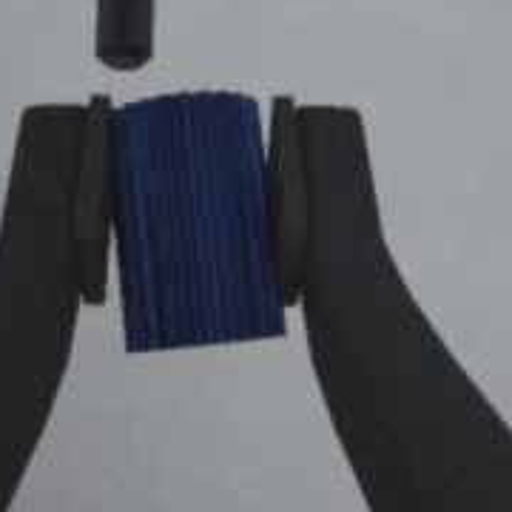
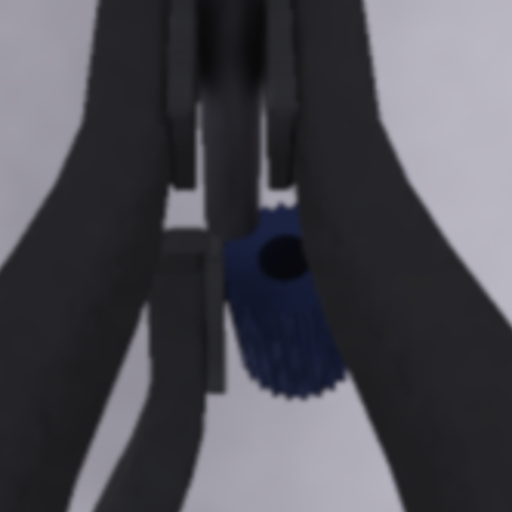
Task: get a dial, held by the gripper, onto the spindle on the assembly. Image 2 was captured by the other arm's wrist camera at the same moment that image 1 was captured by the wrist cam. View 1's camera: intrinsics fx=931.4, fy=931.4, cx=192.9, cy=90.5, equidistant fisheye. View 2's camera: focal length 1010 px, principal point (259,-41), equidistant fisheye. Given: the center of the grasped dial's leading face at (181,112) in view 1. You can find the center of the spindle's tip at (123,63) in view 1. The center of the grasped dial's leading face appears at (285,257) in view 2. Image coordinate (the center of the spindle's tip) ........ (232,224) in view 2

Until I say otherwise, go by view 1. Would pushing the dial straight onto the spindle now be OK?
No. Swing the dial's rear end 6.7 deg left and 4.3 deg to the near side, pivoting on its leading end. Move the dial 6 mm left and 1 mm to the far side. Then slide it straight on.
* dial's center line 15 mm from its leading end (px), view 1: (197,262)
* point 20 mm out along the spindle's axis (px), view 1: (117,258)
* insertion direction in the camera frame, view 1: [0.01, -0.94, 0.34]
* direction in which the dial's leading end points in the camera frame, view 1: [-0.11, -0.96, 0.26]
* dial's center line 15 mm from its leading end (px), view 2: (295,320)
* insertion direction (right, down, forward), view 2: [0.01, -0.81, -0.59]
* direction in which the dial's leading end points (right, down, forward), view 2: [-0.10, -0.75, -0.65]
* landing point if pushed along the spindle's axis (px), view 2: (287,228)
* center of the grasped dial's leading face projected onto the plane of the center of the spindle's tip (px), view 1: (181,61)
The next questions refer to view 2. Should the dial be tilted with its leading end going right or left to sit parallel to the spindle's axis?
right
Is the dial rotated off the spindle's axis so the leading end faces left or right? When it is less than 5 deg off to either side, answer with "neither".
left
